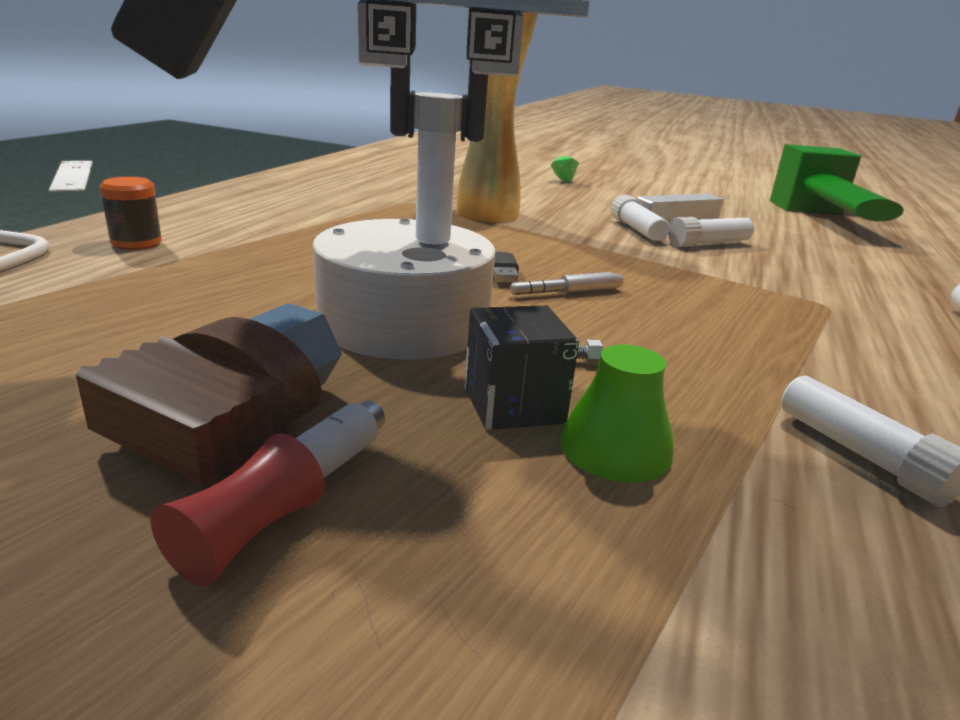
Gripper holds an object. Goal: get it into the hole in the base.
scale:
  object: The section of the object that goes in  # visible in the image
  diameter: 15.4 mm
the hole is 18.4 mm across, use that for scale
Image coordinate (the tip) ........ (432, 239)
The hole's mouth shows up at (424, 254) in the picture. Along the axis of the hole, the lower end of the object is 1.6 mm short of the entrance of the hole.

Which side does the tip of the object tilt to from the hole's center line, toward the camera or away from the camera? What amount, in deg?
0°

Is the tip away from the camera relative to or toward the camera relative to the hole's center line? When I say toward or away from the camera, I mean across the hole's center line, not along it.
Away

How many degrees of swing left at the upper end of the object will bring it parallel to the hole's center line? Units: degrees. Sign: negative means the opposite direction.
0
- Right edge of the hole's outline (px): (446, 255)
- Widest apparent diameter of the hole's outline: 44 px
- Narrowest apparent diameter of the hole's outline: 14 px
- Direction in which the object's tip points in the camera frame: [-0.07, 0.89, 0.45]
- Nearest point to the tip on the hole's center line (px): (424, 250)
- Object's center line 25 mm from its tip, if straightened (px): (435, 181)
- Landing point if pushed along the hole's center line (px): (432, 243)
